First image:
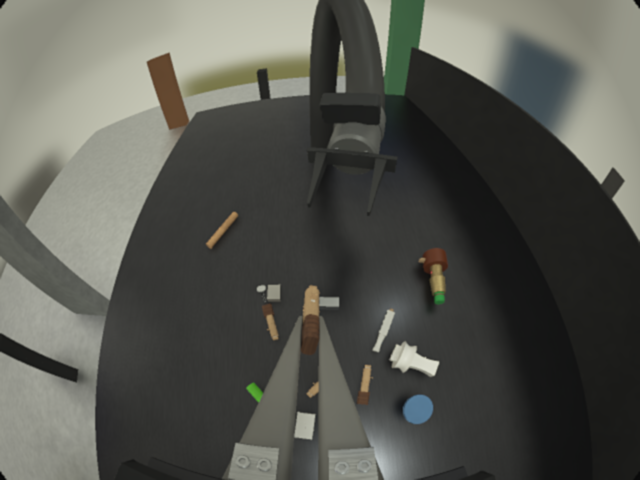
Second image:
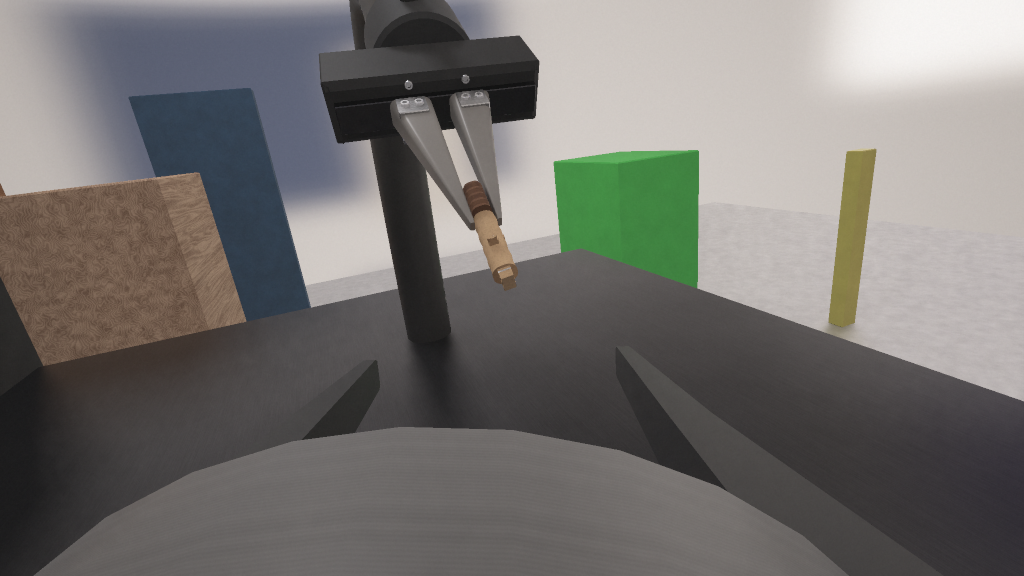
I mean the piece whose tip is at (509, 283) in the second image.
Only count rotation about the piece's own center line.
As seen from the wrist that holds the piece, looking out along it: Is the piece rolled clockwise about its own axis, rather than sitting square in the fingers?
yes
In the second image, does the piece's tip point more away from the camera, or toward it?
toward
